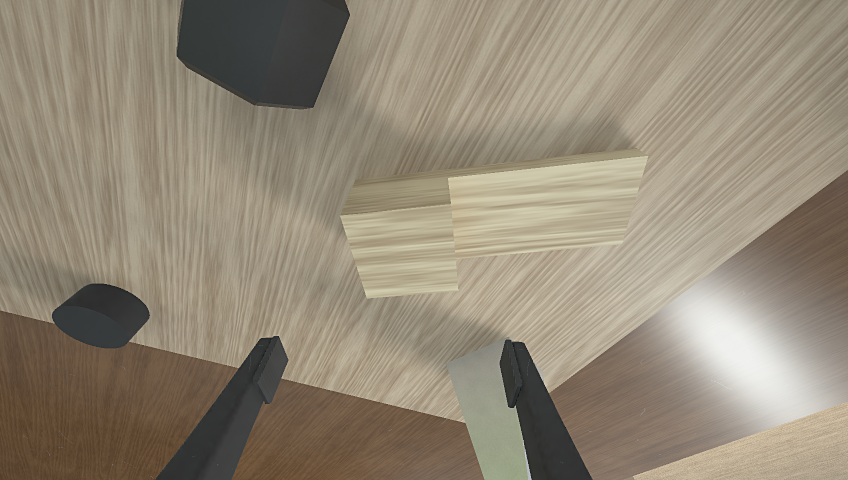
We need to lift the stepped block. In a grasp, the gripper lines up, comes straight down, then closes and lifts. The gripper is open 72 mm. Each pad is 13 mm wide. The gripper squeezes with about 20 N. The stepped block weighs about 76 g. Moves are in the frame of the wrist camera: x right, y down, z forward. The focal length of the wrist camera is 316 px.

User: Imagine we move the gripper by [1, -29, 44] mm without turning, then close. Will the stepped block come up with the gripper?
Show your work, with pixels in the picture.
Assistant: Open fingertips: [328, 253] and [481, 256]
Their height above the table: 32 mm
Way in: clear.
The fingers overlap it by 4 mm from their tips.
Width at the pads: 48 mm
Once gripped, the pads press on it about 5° from head-on.
Weight: about 76 g
Center of mass: [454, 225], 24 mm horizontally from the middle of where it's gripped
The pads can hold that.
Answer: Yes.
